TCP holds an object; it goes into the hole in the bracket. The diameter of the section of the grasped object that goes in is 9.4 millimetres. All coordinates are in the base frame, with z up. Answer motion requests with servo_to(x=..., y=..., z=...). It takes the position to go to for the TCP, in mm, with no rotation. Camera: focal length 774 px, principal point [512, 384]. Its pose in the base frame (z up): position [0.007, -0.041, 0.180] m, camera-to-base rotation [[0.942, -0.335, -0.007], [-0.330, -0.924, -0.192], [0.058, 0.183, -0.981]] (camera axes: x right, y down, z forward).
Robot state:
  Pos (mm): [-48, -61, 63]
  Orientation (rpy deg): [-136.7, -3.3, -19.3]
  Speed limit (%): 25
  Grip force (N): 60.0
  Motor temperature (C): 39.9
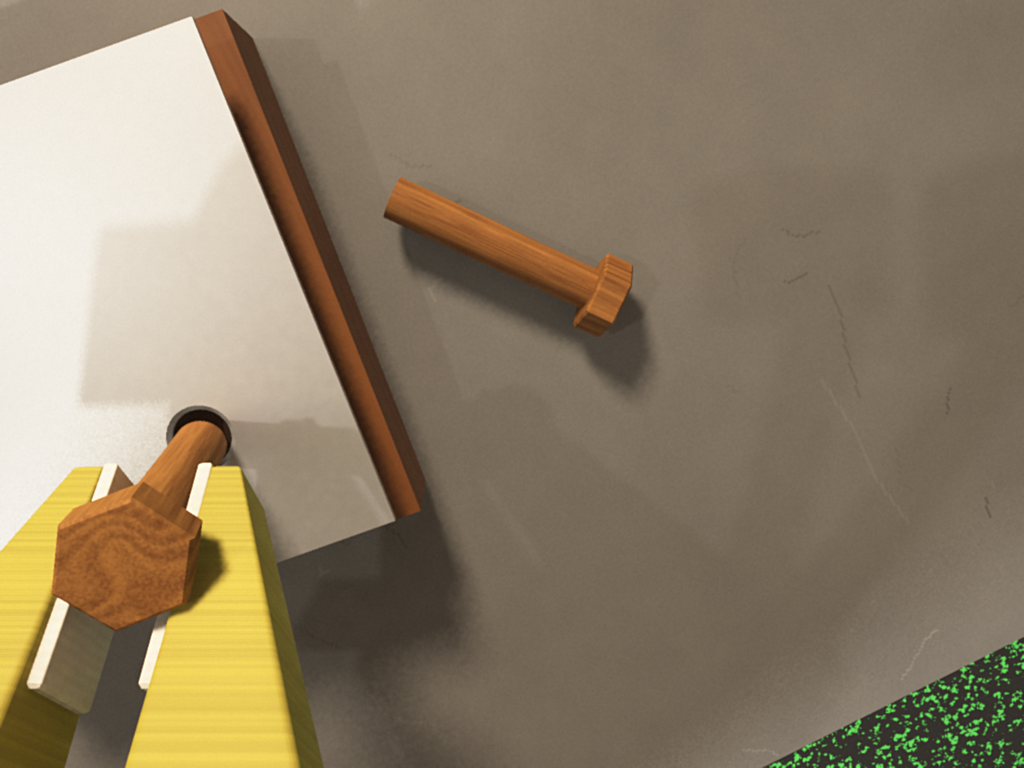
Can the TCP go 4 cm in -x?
servo_to(x=-88, y=-61, z=63)
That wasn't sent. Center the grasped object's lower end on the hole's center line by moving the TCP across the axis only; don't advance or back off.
servo_to(x=-48, y=-60, z=63)
